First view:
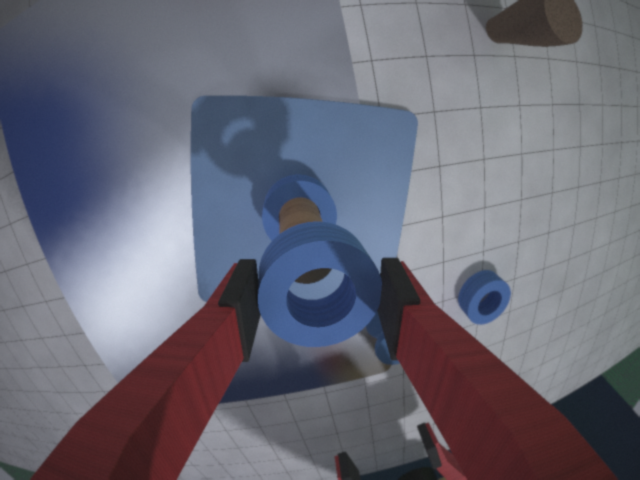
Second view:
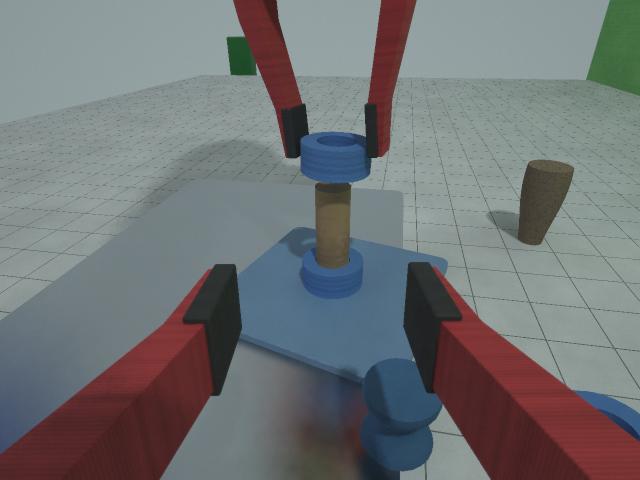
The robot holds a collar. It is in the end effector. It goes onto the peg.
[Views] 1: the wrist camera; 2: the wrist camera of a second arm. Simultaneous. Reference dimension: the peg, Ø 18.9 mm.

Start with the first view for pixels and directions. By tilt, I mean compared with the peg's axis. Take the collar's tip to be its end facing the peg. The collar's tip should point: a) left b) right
b

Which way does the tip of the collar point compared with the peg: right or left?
Left

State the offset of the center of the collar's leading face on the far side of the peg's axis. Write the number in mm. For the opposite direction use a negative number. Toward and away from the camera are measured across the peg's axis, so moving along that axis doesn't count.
1

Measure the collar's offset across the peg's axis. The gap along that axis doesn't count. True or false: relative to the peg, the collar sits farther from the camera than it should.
True
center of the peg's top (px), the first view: [307, 260]
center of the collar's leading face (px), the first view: [314, 273]
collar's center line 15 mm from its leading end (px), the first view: [321, 299]
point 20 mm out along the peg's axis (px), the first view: [312, 290]
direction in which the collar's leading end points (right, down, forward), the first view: [-0.15, -0.38, 0.91]
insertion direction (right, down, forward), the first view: [-0.11, -0.38, 0.92]
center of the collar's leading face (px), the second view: [335, 170]
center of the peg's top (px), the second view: [332, 186]
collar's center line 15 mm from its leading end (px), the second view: [336, 141]
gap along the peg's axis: 9 mm
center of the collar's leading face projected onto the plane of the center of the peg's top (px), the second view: [335, 186]
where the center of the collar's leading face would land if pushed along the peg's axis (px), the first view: [311, 261]
